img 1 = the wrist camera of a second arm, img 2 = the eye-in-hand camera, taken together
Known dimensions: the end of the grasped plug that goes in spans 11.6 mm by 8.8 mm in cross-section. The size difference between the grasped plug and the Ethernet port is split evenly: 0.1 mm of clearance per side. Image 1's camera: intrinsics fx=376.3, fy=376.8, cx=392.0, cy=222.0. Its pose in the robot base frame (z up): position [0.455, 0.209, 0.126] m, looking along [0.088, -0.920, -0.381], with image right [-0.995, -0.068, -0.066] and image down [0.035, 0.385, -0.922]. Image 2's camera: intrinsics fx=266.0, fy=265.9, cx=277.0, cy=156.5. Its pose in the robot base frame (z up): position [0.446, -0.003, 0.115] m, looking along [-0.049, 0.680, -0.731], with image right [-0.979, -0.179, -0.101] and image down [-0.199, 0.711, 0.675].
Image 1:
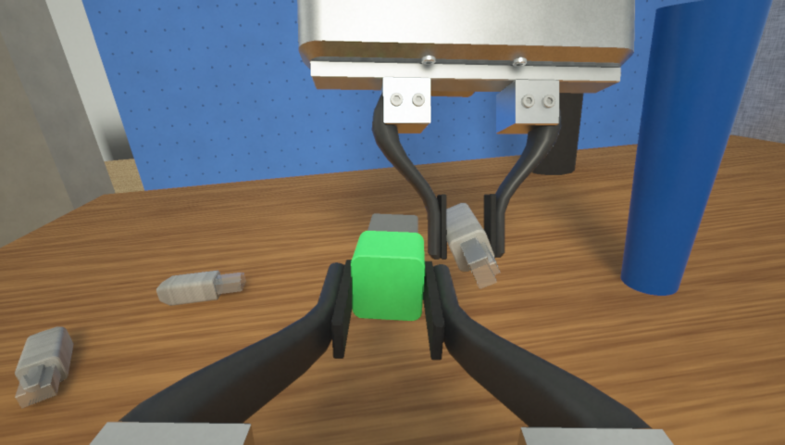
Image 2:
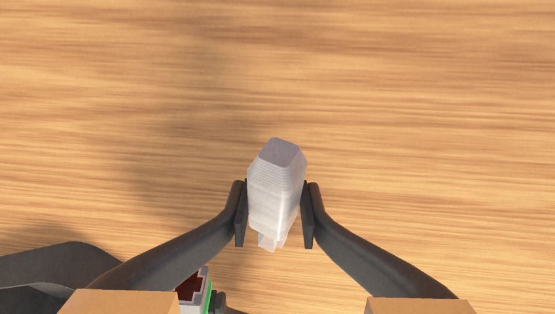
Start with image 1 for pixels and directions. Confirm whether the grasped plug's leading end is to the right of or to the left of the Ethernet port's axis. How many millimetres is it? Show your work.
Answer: Tip at (483, 273), Ethernet port at (394, 235)
Gap along the axis ≈ 9.2 mm
Pushed straight in, it lands at (488, 288)
Its miss has a component of 86.3 px to the right
Scale that way ≈ 3.21 px/mm
Offset = 86.3 / 3.21 = 26.9 mm
So: right, 26.9 mm
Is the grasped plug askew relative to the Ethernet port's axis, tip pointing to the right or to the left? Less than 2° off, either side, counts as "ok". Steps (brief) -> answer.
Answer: Tip at (483, 273)
30 mm back along its center line: (463, 234)
If it were straight, that would be at (471, 236)
The difference has a component of 8.1 px to the left
At about 2.44 px/mm, that's 8.1 / 2.44 = 3.3 mm
Its back end leans asin(3.3 / 30) = 6° that way, so its tip points to the right
So: right
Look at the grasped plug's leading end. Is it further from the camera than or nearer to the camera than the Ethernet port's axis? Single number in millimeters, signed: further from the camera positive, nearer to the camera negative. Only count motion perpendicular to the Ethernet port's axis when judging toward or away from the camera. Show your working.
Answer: Image 1: tip at (483, 273), Ethernet port at (394, 235)
Image 2: tip at (272, 237), Ethernet port at (186, 283)
Let g be the gap along the axis, d the offset away from image 1's camera, and s the offset to the right in image 1
s ≈ 26.9 mm
In image 1 it looks -8.7 mm out along the axis: 0.42 g - 0.87 d + 0.25 s = -8.7
In image 2 it looks 6.9 mm out along the axis: 0.37 g + 0.78 d - 0.51 s = 6.9
Solving: g = 9.1 mm, d = 22.1 mm
So: 22.1
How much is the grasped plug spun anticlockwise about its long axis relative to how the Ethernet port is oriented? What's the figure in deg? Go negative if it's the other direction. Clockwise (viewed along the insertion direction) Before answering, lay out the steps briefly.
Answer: Across its tip, its midline runs from (471, 278) to (495, 268)
Matched to the Ethernet port, that would run from (470, 273) to (496, 273)
So it's rolled about 25° clockwise
So: -25
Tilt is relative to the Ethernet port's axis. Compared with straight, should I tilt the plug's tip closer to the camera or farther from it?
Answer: Closer to the camera.
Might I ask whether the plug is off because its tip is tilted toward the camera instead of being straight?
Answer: No
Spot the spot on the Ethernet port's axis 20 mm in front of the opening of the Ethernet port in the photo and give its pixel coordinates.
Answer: (397, 212)
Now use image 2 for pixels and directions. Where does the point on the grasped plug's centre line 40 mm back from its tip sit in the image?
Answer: (277, 172)
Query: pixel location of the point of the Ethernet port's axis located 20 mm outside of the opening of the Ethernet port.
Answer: (182, 259)
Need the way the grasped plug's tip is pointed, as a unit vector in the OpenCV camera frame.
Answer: [-0.06, 0.70, 0.71]
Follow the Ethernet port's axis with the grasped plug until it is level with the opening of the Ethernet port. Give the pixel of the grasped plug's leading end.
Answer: (268, 248)
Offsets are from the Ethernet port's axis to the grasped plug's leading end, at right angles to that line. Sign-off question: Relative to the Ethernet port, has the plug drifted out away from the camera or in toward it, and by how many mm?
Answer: Out away from the camera, 16.2 mm
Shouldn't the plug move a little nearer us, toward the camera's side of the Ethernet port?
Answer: Yes
